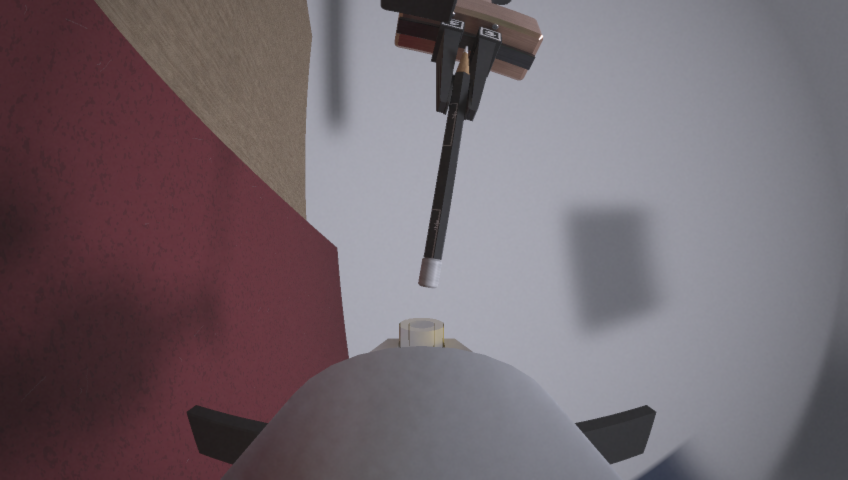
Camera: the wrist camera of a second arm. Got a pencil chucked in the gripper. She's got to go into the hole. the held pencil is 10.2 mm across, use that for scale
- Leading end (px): (427, 286)
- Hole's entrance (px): (421, 324)
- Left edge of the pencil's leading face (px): (419, 285)
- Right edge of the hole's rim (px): (434, 324)
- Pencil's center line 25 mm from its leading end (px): (435, 238)
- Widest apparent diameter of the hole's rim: 26 px
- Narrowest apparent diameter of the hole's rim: 8 px
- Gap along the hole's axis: 14.2 mm
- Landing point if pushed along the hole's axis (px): (427, 313)
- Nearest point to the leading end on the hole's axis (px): (421, 294)
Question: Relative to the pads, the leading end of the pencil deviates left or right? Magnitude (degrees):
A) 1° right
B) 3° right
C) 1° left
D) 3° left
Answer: B
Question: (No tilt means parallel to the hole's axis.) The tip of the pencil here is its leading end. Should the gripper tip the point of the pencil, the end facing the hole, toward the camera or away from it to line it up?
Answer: Away from it
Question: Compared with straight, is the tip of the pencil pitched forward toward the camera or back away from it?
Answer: The tip is pitched forward toward the camera.
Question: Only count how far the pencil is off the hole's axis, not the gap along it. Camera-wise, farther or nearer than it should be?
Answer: Farther
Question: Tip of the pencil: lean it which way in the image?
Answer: Right
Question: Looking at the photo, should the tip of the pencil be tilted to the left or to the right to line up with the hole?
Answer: To the right.
